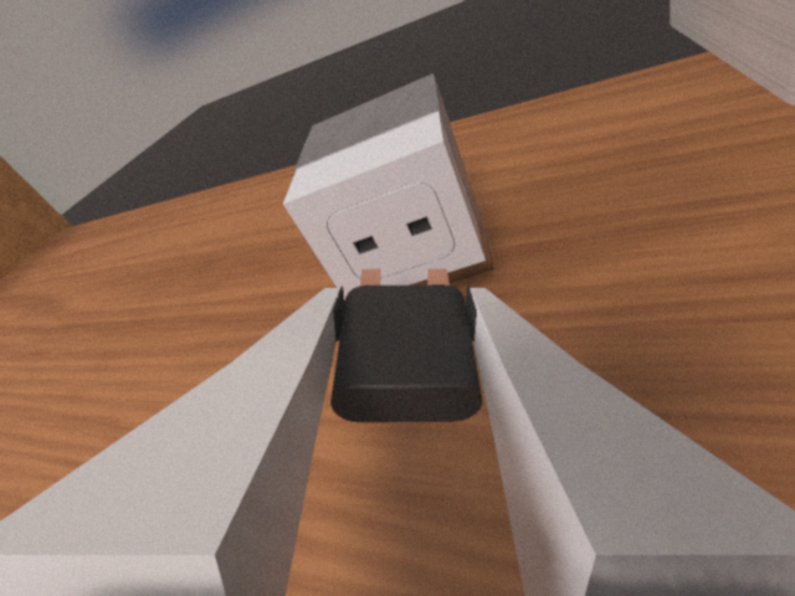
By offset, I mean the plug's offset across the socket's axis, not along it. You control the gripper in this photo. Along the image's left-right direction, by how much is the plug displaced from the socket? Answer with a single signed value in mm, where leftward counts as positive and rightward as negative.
-5 mm
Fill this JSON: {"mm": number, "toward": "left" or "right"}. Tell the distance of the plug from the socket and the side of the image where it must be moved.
{"mm": 5, "toward": "left"}
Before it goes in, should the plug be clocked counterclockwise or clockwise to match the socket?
counterclockwise
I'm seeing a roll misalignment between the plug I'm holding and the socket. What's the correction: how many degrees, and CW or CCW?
22° CCW
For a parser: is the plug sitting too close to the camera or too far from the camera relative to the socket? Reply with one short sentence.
It is too close to the camera.
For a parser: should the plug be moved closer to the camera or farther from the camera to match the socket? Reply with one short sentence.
It should be moved farther from the camera.
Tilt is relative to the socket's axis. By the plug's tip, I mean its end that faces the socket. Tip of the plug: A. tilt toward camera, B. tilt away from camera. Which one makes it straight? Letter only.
A
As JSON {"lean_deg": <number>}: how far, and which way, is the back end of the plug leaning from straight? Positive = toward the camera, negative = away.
{"lean_deg": 2}
